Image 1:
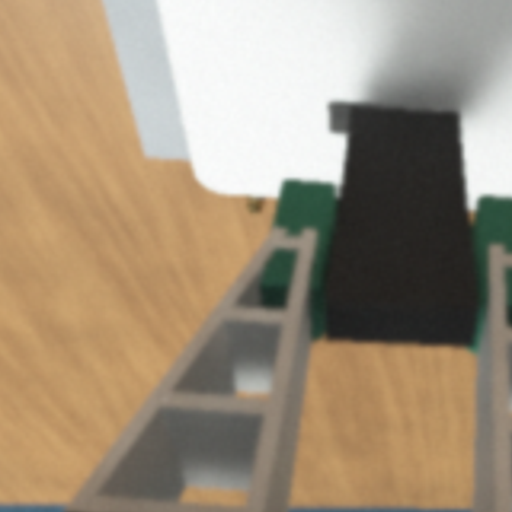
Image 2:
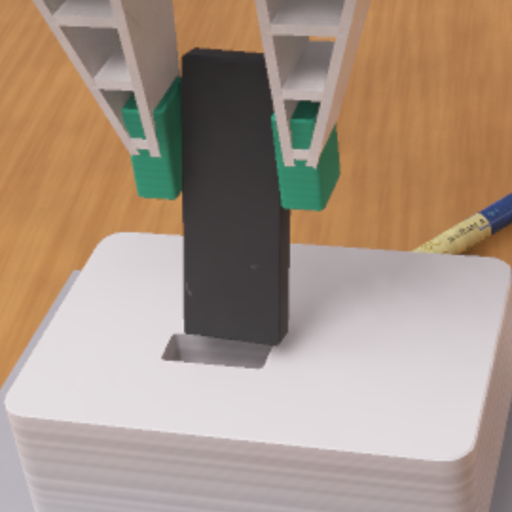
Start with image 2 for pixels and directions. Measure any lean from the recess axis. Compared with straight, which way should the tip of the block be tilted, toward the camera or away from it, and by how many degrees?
Away from the camera, 14°

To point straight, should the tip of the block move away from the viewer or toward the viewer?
away

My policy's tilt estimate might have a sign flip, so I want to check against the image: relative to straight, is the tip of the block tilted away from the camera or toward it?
The tip is tilted toward the camera.

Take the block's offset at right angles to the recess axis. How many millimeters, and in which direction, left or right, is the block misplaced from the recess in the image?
5 mm, right

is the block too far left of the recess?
no

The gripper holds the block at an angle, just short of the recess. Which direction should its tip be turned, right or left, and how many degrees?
Right, 8 degrees

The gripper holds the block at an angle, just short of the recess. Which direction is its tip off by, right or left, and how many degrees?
Left, 8 degrees

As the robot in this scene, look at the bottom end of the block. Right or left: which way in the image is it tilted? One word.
left
